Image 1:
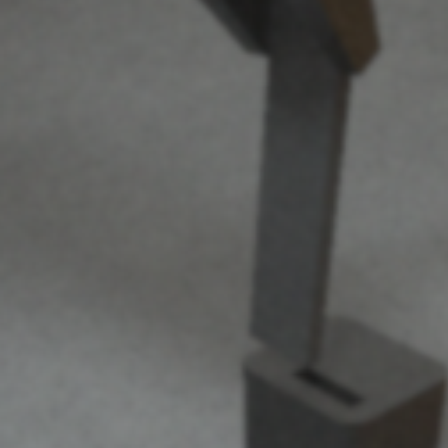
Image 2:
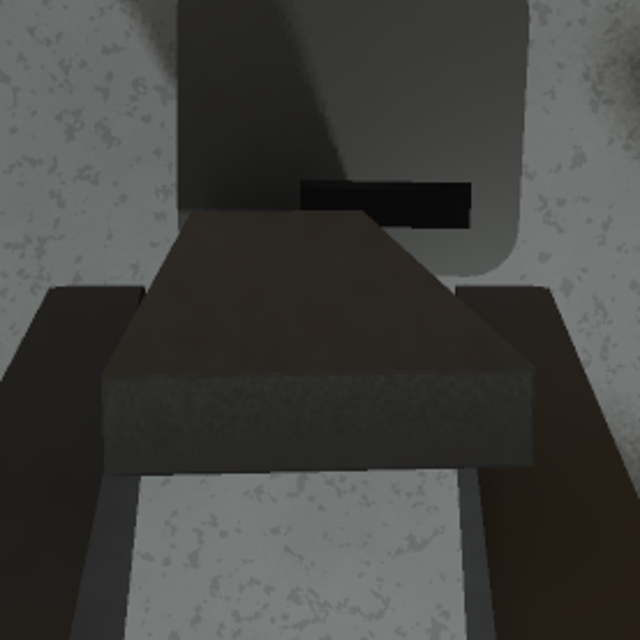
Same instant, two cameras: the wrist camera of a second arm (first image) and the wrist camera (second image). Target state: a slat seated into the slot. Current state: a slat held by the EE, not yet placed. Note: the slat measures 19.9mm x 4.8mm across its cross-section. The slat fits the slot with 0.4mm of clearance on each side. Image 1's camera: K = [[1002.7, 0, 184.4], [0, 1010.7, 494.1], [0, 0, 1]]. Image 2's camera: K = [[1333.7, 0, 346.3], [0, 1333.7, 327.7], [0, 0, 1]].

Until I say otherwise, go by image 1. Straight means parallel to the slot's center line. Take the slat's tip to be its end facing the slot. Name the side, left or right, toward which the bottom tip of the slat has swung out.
left

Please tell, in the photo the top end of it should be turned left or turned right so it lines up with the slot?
left

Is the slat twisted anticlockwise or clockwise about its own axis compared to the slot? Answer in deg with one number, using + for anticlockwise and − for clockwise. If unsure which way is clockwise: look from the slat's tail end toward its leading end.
1

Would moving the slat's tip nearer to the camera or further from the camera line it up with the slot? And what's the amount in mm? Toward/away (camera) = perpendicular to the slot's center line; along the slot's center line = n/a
Nearer, 7.5 mm

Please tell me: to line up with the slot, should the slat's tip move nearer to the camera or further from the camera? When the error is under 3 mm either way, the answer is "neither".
Nearer

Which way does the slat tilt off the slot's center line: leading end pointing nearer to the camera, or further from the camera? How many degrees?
Nearer, 1°

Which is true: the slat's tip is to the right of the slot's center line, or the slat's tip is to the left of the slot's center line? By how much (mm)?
Left, 11.0 mm

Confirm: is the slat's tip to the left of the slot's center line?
Yes

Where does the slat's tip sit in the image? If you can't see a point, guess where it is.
(283, 349)

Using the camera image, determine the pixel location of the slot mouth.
(328, 386)

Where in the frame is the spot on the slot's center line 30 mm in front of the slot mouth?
(333, 270)

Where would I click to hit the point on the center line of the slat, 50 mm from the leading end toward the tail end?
(302, 141)

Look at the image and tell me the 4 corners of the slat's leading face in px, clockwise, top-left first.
(248, 336), (262, 330), (319, 362), (305, 368)

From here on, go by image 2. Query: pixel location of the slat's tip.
(276, 231)

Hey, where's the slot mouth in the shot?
(385, 204)

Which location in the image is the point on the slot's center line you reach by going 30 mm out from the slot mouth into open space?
(404, 245)

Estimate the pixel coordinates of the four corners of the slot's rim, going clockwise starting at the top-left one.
(300, 179), (471, 183), (469, 229), (299, 226)

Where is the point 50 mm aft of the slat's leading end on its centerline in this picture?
(290, 288)

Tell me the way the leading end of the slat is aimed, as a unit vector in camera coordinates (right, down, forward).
[-0.07, -0.16, 0.98]

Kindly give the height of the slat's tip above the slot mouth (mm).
5.8 mm

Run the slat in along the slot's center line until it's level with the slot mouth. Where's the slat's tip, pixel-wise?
(277, 223)

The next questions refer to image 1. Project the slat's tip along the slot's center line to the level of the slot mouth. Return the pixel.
(283, 369)

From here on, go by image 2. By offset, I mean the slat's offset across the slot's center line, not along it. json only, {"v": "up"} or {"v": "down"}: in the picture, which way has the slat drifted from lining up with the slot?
{"v": "down"}

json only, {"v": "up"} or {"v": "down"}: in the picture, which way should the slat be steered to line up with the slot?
{"v": "up"}
